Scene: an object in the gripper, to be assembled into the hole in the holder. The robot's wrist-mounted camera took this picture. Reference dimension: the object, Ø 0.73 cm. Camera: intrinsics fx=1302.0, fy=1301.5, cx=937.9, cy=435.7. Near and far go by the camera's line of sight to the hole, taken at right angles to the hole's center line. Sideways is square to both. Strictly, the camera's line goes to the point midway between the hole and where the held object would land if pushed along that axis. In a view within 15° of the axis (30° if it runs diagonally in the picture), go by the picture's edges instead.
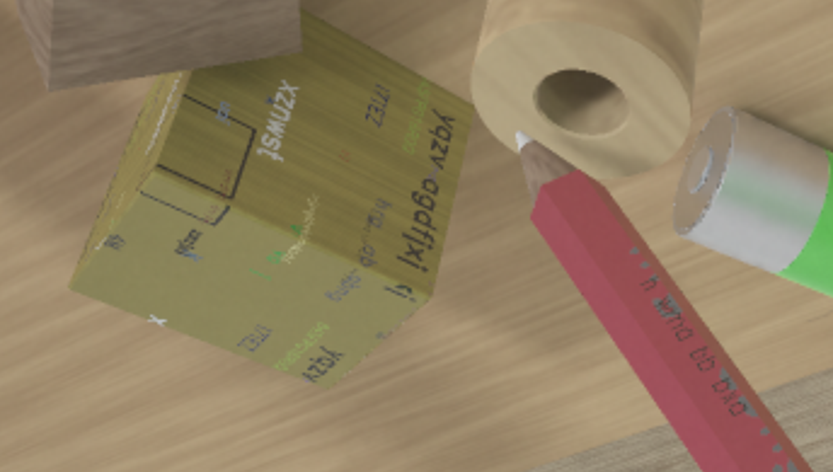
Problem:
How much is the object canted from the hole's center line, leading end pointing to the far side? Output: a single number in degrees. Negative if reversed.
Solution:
14

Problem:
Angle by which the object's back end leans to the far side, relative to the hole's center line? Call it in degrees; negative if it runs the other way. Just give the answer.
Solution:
-14

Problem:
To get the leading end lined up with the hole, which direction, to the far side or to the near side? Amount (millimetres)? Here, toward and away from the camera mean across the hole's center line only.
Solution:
3 mm to the near side

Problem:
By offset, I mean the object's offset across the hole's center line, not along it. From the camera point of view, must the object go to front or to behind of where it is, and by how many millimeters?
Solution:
To front, 3 mm

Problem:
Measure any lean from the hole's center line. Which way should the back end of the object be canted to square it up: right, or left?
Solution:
It should be canted left.

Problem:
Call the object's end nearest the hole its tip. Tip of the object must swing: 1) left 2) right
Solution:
2
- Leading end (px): [519, 134]
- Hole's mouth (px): [582, 105]
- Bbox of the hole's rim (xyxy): [536, 71, 628, 137]
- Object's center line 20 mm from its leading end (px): [618, 273]
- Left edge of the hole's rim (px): [536, 94]
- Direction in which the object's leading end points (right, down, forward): [-0.56, -0.70, 0.43]
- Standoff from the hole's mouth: 2 mm
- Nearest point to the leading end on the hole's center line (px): [579, 124]
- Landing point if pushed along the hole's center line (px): [523, 114]
